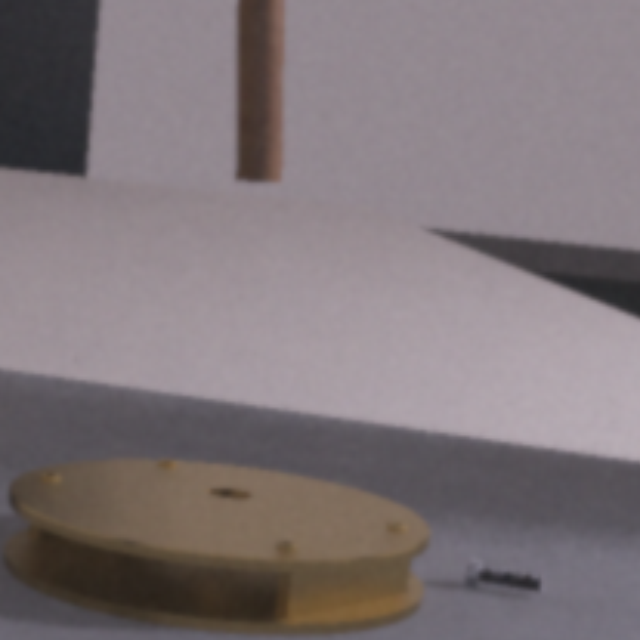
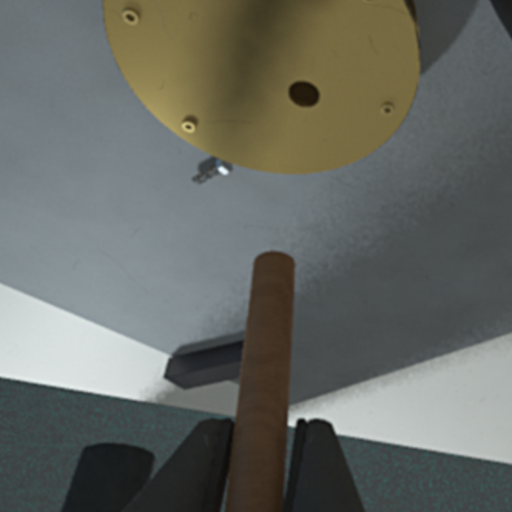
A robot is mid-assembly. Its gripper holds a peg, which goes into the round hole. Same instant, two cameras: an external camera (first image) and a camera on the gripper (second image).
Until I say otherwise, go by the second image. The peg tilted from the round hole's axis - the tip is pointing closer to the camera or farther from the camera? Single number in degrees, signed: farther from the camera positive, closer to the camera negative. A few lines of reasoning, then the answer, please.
If it were straight, the peg would be seen about 54° from end-on
It's seen about 50° from end-on
Its rear end leans 54 - 50 = 4° closer to the camera, so its tip points farther from the camera
Final answer: 4
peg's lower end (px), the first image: [258, 180]
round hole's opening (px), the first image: [230, 493]
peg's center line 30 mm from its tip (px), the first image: [260, 38]
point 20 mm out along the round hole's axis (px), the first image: [238, 407]
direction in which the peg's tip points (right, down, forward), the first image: [-0.04, 0.96, 0.27]
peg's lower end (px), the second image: [274, 264]
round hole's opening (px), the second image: [304, 94]
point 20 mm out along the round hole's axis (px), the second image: [297, 134]
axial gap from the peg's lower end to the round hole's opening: 70.2 mm
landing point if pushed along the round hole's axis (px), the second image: [302, 91]
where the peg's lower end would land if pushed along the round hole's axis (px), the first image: [228, 494]
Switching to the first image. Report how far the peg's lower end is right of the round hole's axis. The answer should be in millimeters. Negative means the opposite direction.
-0.5
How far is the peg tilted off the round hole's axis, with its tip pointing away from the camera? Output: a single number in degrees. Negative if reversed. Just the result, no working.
-1
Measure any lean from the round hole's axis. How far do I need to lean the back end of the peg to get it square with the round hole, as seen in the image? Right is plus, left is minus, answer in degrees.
5°
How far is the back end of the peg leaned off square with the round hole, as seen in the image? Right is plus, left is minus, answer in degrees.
-5°
